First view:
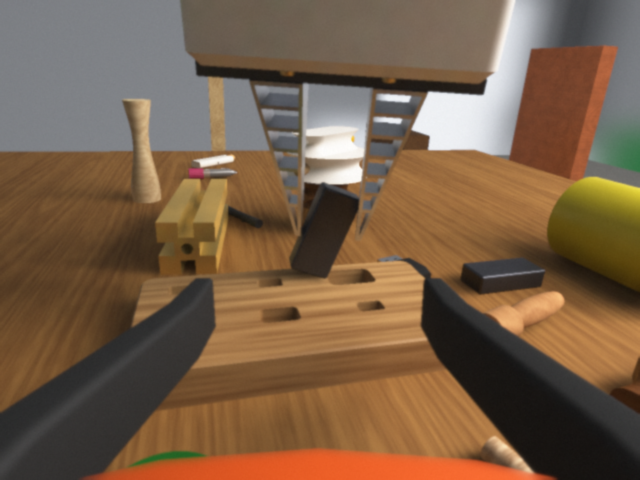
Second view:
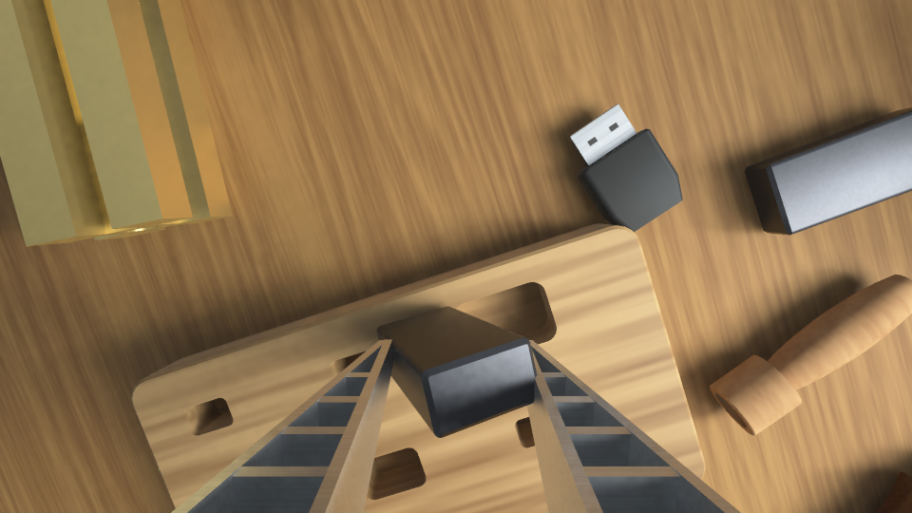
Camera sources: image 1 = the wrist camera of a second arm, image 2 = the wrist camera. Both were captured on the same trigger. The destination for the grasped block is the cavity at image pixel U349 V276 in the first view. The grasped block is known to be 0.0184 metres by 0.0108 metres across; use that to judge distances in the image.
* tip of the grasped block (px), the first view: x=307, y=269
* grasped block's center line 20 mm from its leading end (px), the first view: x=323, y=232
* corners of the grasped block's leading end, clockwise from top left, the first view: x=289, y=260, x=321, y=270, x=324, y=279, x=291, y=268
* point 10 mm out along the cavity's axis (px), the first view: x=351, y=257
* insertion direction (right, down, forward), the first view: [-0.04, 0.93, 0.36]
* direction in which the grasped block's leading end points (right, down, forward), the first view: [-0.38, 0.87, 0.30]
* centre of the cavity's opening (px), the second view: x=505, y=322
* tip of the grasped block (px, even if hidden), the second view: x=418, y=337
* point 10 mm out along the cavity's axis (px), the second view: x=509, y=333
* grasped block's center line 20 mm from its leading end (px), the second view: x=444, y=357
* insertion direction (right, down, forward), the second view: [0.02, -0.10, 0.99]
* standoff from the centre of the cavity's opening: 0.35 cm
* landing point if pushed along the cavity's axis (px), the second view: x=420, y=333
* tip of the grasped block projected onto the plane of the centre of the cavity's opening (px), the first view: x=306, y=276
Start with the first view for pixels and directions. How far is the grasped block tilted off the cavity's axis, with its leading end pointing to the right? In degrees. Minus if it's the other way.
-20
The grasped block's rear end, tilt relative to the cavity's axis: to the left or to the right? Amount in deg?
20° right
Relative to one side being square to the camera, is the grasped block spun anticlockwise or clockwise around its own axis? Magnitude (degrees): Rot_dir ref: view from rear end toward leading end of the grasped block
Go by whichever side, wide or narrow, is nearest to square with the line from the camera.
17° anticlockwise
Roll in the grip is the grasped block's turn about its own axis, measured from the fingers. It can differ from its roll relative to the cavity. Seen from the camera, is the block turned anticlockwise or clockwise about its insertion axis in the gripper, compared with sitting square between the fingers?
Anticlockwise
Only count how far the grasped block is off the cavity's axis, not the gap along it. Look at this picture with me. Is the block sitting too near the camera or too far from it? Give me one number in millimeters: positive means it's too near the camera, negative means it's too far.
+2.3 mm
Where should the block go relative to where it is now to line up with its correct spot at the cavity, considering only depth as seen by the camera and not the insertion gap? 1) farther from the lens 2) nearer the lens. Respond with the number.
1
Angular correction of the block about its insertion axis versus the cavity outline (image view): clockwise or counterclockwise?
counterclockwise
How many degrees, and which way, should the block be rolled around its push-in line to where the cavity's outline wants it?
6° counterclockwise.
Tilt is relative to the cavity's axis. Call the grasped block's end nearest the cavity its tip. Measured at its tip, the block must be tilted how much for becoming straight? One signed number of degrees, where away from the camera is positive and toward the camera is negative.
+4°
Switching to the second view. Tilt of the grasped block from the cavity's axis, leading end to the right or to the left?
left
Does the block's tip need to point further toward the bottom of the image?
No
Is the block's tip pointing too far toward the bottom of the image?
Yes
